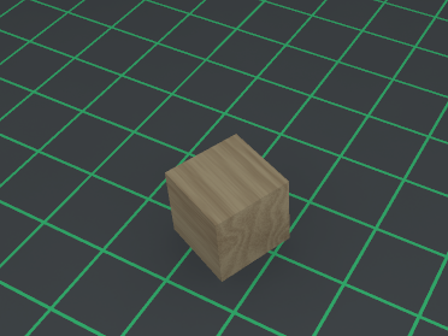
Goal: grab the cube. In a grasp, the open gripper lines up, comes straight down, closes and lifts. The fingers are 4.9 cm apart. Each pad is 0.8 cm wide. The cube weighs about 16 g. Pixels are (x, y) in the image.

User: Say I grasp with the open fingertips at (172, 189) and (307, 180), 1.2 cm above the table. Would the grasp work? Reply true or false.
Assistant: false
